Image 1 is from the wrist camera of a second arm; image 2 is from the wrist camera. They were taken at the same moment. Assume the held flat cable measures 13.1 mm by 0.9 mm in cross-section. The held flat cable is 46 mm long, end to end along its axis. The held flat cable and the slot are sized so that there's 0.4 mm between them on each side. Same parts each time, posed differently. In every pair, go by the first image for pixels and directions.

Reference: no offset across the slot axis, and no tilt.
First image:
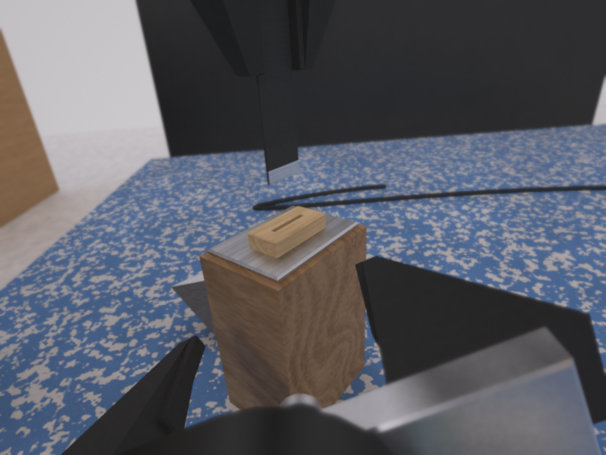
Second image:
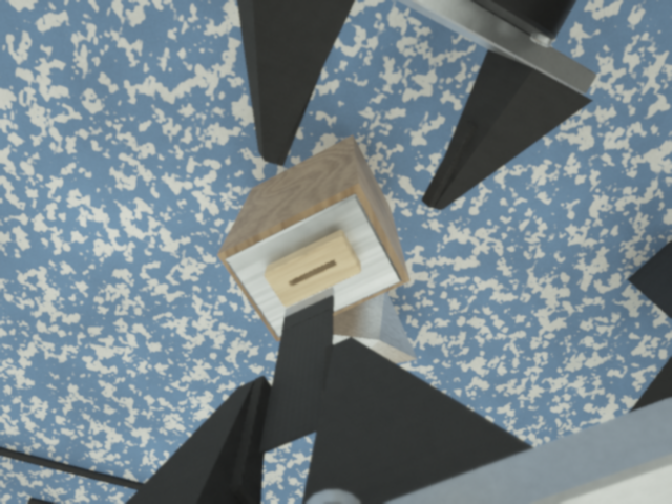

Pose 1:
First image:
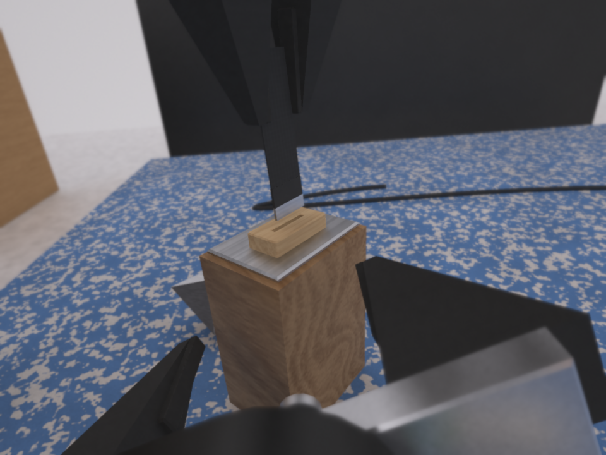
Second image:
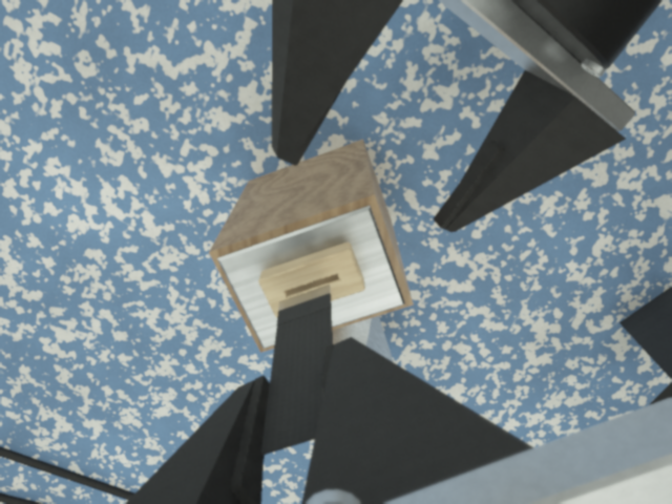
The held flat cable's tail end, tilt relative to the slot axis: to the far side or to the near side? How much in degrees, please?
far side, 1 degree
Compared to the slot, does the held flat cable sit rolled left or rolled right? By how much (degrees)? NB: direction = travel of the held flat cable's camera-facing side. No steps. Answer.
right, 1 degree
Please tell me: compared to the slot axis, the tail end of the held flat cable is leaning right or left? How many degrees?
left, 3 degrees

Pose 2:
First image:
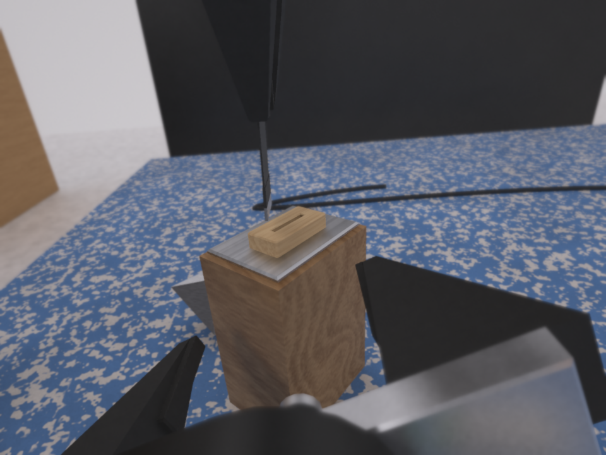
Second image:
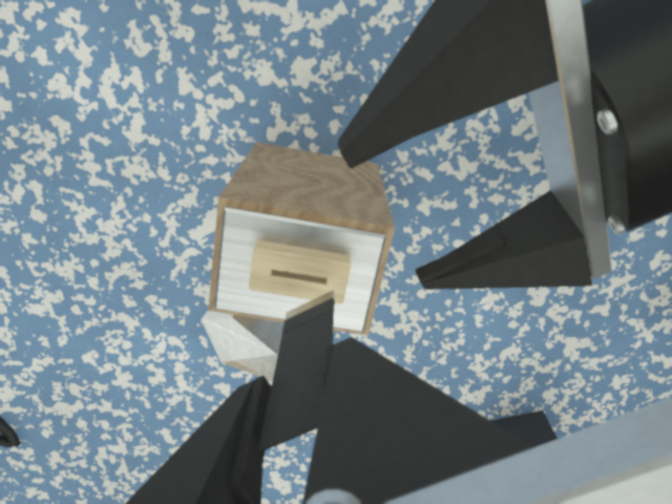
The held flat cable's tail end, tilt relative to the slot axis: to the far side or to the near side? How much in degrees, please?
near side, 1 degree
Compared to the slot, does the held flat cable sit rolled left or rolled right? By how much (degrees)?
right, 38 degrees
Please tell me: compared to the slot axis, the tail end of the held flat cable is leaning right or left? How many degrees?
right, 2 degrees
